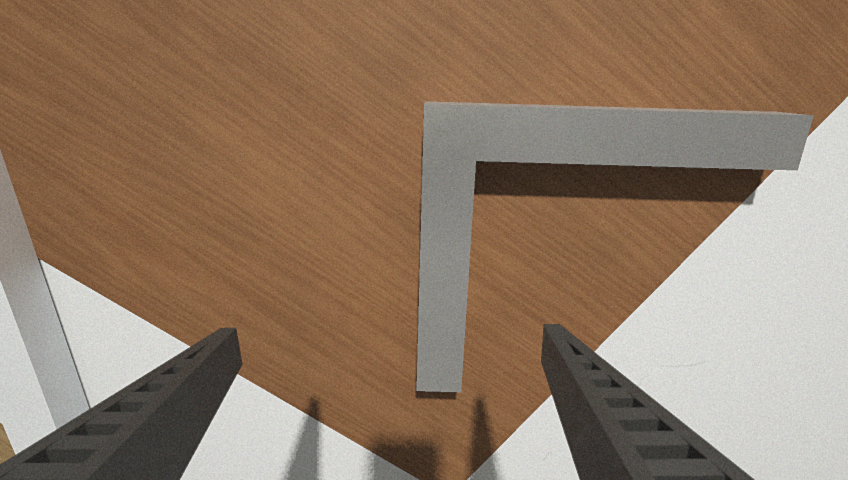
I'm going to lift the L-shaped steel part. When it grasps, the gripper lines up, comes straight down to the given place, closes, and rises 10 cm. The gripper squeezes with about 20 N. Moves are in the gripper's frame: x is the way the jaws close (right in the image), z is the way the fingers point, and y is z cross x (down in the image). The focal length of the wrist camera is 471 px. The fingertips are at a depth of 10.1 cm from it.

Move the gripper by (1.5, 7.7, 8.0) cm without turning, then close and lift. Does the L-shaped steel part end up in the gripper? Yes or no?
No

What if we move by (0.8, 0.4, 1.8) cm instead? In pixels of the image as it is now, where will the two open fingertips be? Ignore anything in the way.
(299, 319) and (556, 316)

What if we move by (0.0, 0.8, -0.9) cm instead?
(227, 405) and (550, 402)
